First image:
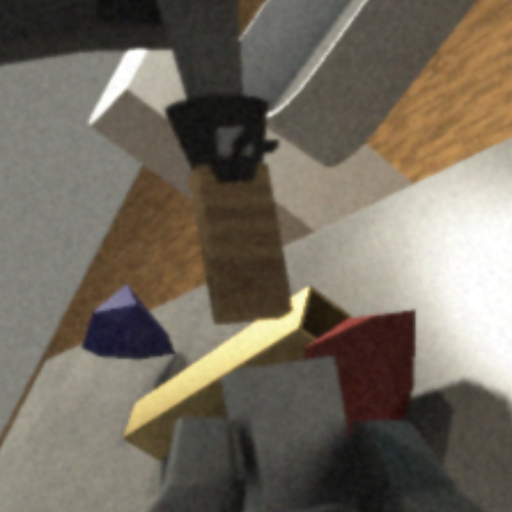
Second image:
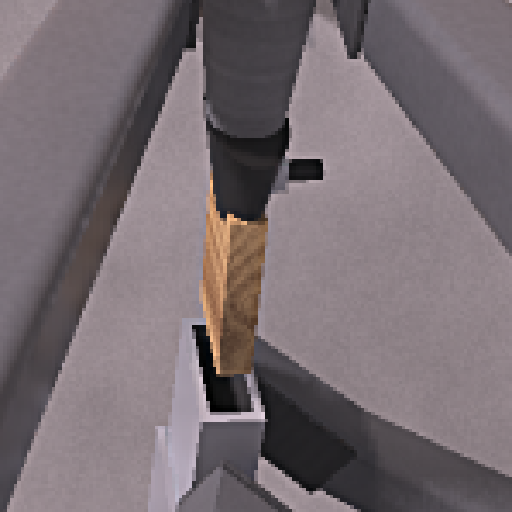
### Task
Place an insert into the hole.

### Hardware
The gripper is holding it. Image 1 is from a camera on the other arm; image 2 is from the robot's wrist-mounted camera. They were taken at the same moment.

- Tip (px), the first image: [254, 319]
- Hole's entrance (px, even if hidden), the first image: [276, 366]
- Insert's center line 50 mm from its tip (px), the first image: [202, 25]
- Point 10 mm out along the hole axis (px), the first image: [265, 306]
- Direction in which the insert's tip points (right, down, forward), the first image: [0.16, 0.98, -0.07]
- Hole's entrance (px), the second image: [222, 367]
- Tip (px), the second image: [225, 336]
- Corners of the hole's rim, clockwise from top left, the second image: [192, 325], [234, 324], [254, 412], [209, 413]
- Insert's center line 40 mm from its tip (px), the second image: [248, 82]
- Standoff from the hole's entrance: 8 mm
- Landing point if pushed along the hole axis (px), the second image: [218, 380]
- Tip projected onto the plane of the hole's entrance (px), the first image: [263, 369]

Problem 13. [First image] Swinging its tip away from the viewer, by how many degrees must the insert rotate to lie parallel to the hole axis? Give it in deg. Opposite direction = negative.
2.0

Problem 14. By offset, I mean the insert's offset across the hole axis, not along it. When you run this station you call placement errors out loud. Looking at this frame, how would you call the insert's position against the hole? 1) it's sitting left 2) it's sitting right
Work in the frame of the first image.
1

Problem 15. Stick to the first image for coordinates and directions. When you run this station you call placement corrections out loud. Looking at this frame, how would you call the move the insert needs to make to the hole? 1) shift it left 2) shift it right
2
